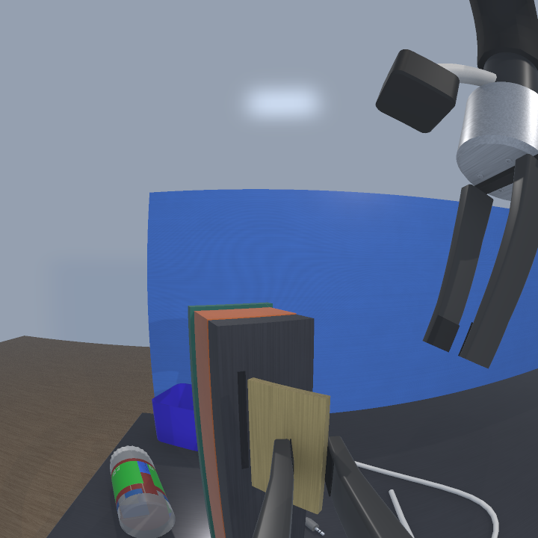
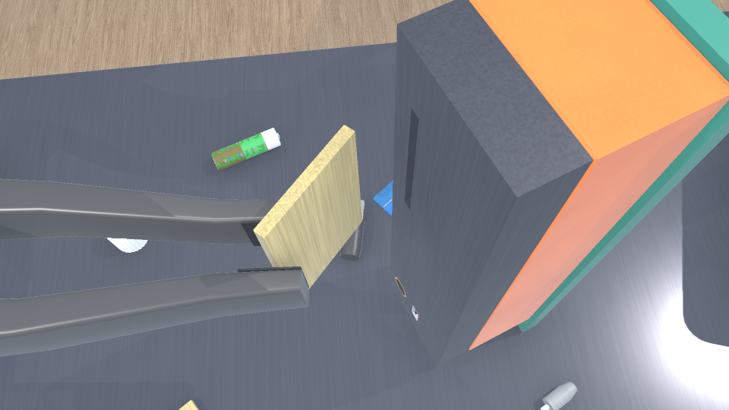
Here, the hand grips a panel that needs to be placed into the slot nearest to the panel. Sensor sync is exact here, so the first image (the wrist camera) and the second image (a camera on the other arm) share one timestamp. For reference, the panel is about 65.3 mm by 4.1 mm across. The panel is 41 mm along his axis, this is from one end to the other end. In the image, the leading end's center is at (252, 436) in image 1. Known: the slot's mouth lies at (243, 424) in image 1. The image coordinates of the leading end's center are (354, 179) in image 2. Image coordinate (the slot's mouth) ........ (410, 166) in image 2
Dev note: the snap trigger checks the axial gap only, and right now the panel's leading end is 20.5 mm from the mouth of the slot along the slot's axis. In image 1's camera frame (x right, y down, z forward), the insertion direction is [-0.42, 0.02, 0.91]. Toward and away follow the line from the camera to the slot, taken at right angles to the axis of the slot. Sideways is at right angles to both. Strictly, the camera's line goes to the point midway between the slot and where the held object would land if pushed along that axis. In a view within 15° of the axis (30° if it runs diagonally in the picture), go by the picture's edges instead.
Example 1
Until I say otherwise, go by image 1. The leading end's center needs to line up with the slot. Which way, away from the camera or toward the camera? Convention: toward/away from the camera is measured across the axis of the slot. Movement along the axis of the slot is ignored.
Away
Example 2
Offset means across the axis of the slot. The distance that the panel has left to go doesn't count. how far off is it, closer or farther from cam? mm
closer, 4.3 mm
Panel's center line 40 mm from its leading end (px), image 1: (321, 461)
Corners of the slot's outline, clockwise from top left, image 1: (237, 371), (245, 370), (248, 467), (241, 469)
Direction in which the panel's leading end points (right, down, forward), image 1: [-0.79, 0.02, 0.62]
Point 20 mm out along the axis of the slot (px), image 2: (360, 189)
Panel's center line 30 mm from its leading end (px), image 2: (300, 246)
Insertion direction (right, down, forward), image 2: [0.89, -0.42, 0.16]
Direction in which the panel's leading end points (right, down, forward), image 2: [0.59, -0.74, 0.33]
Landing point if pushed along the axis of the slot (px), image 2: (407, 155)
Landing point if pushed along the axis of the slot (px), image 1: (238, 419)
